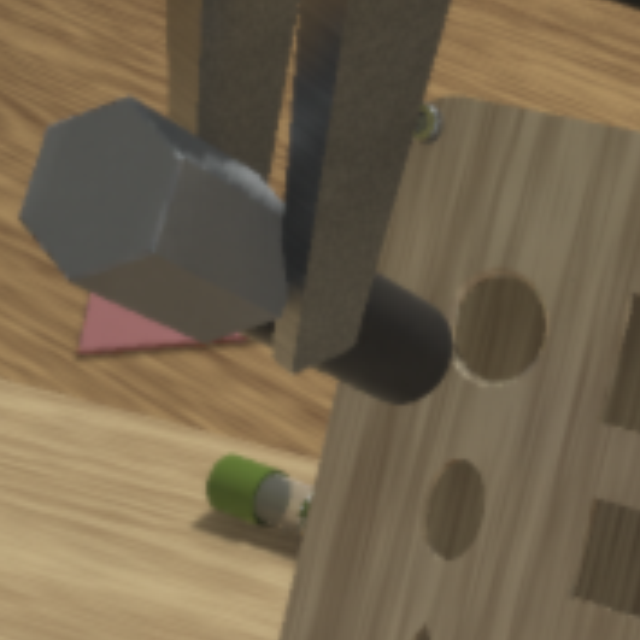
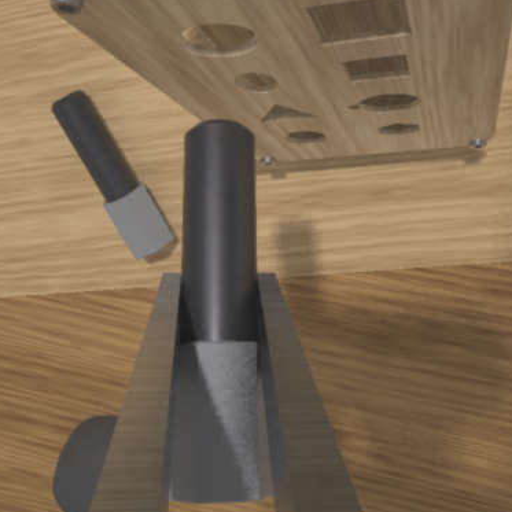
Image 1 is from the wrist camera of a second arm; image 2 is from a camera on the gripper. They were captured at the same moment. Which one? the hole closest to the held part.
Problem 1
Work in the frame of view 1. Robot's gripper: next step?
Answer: Tilt the held part's back end 8 degrees down in the image and 2 degrees away from the camera, pivoting on its leading end. Move the held part 6.9 mm up in the image and 2.4 mm towards the camera. Then push it straight in.
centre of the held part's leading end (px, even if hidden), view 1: (409, 354)
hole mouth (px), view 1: (495, 327)
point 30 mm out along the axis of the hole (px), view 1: (390, 300)
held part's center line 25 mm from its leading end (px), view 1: (325, 309)
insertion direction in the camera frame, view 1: [0.40, 0.00, 0.92]
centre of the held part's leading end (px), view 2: (219, 130)
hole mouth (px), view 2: (218, 41)
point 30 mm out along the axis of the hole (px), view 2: (219, 173)
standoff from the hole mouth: 18.4 mm
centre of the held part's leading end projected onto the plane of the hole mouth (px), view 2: (219, 54)
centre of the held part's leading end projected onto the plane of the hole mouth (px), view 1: (472, 368)
